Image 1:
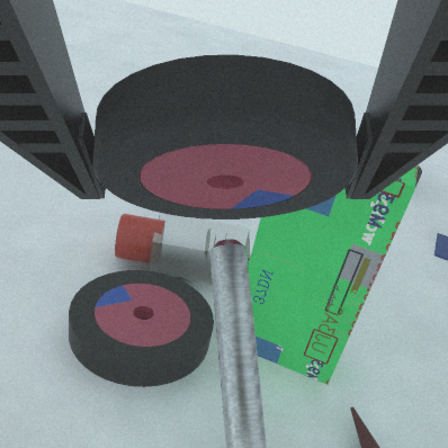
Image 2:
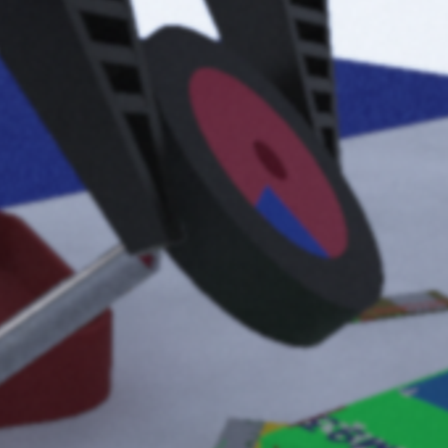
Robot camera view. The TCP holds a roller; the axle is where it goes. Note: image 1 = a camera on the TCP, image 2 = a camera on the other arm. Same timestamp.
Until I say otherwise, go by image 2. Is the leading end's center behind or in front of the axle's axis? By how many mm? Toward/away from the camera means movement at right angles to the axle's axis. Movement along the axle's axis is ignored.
in front, 1 mm

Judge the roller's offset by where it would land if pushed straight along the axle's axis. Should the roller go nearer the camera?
No

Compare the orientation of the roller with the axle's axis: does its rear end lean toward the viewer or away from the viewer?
toward

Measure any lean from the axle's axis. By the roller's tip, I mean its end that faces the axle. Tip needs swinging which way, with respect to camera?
Toward the camera.

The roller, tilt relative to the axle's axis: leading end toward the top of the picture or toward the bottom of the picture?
down

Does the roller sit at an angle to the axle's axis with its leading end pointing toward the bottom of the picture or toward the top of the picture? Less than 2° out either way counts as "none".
down
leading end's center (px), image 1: (225, 182)
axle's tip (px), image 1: (227, 242)
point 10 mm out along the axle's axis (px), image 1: (222, 192)
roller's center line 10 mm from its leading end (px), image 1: (225, 134)
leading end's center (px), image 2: (217, 202)
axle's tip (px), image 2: (153, 247)
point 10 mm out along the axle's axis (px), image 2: (206, 209)
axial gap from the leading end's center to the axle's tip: 12 mm
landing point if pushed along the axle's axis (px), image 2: (151, 248)
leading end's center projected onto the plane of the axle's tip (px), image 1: (231, 242)

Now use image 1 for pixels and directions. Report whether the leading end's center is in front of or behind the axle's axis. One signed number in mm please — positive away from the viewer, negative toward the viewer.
0

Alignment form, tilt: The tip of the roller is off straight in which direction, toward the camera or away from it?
The tip is off straight by 2° away from the camera.
